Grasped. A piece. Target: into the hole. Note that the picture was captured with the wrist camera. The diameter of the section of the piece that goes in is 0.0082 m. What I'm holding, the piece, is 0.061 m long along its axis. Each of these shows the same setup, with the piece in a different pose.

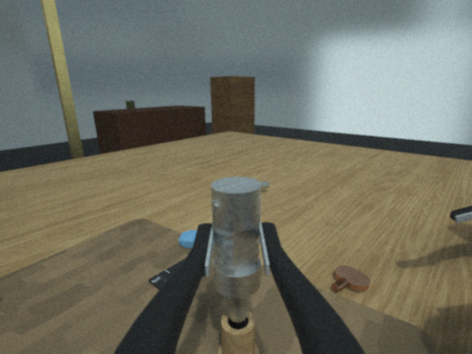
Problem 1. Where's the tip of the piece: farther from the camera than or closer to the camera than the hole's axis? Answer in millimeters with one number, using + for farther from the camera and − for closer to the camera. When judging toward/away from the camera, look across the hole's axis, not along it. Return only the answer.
-0.1

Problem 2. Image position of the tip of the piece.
[237, 315]

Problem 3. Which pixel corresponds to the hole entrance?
[238, 320]

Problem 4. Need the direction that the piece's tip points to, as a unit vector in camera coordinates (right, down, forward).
[0.01, 0.95, 0.31]

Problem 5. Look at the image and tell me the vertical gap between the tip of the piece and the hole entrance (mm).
2.7

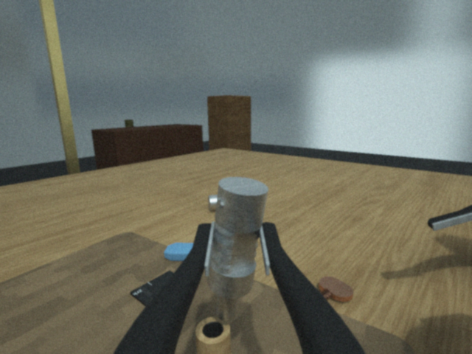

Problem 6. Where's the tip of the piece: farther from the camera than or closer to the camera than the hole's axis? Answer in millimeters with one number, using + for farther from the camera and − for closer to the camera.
2.4

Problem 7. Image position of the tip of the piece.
[225, 314]

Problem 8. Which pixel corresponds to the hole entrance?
[212, 329]

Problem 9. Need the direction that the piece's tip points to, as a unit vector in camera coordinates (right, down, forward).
[-0.12, 0.94, 0.32]

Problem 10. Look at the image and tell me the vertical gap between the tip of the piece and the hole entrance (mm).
5.3

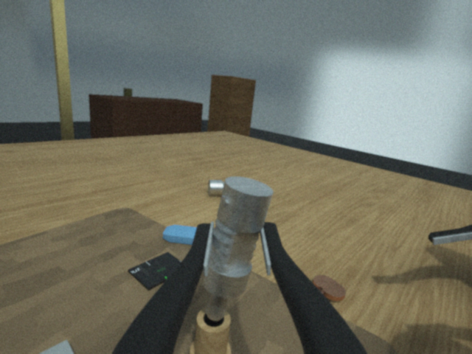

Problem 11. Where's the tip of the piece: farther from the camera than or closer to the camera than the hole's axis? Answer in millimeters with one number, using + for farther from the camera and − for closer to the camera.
-1.6

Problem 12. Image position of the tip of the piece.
[214, 314]

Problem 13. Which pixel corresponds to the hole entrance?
[213, 318]

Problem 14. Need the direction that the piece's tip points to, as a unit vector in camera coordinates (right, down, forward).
[-0.23, 0.93, 0.30]

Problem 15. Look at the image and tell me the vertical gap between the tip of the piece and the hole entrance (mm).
4.0

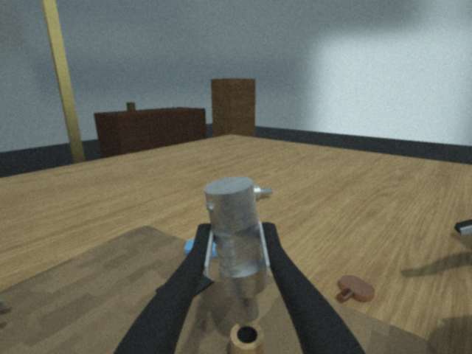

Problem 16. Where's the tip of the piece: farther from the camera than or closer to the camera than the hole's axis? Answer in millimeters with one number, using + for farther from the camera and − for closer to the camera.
0.3

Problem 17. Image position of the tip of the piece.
[250, 315]

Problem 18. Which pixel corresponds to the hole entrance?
[247, 334]

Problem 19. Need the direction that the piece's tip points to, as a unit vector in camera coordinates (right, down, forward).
[0.15, 0.94, 0.30]

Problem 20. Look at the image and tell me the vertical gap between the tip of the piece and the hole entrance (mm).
10.5

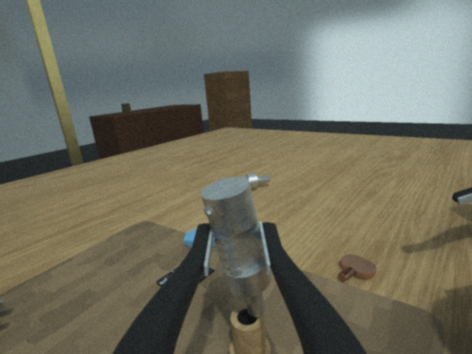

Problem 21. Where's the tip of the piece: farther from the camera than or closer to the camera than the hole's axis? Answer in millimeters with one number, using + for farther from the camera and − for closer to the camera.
1.1

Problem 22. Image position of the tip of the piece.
[257, 310]

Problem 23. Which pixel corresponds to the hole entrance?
[247, 316]

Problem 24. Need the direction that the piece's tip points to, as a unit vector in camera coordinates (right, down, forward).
[0.22, 0.91, 0.35]

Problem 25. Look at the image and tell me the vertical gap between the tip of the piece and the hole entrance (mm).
2.1
